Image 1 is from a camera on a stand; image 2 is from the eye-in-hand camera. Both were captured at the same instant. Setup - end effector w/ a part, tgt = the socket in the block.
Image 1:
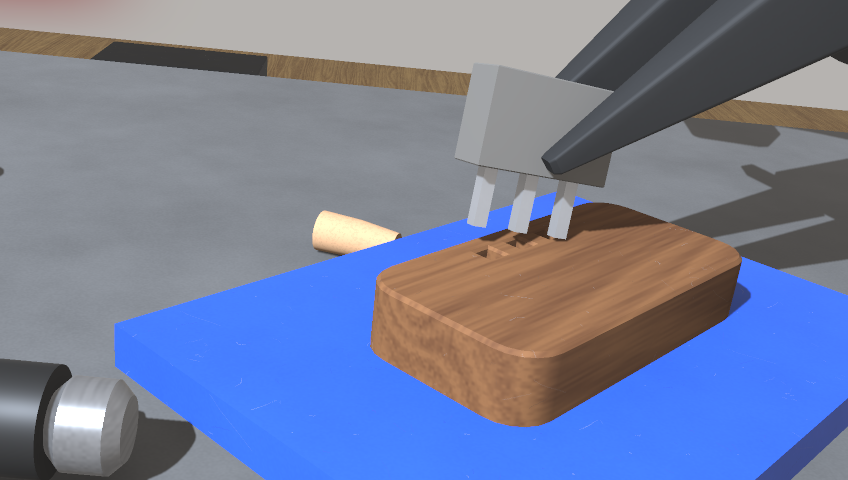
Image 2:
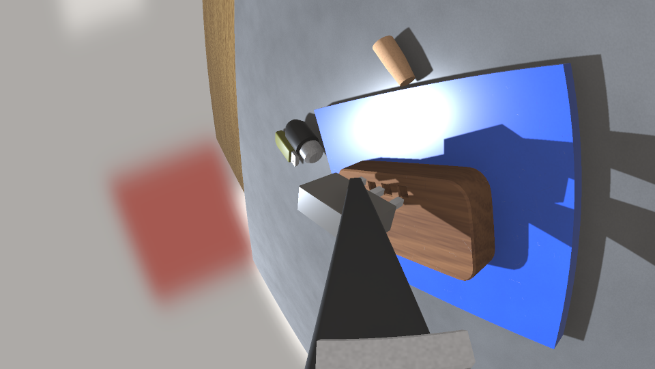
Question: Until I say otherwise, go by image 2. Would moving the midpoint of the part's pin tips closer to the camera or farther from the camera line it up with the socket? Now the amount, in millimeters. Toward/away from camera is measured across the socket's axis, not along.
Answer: 0.5 mm closer
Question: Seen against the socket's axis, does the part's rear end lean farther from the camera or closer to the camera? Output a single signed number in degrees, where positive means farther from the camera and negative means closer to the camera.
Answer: -15
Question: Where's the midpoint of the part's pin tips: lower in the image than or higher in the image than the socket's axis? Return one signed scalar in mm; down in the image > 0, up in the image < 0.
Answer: -0.9
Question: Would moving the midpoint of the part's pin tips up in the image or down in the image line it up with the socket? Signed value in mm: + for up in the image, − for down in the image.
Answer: -0.9
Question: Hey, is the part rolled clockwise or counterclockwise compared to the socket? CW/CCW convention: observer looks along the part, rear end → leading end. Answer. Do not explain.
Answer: clockwise
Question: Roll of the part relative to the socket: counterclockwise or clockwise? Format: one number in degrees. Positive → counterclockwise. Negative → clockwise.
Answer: -25
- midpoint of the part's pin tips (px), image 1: [517, 231]
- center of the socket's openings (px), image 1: [519, 242]
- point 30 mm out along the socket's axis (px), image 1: [536, 129]
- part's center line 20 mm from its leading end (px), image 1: [533, 154]
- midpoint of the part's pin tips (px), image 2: [381, 190]
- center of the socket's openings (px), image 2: [386, 189]
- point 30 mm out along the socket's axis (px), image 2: [338, 213]
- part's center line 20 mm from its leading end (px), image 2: [355, 203]
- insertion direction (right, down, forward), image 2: [0.83, -0.35, 0.43]
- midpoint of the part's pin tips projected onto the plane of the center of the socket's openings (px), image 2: [385, 188]
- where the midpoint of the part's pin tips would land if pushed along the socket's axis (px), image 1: [515, 242]
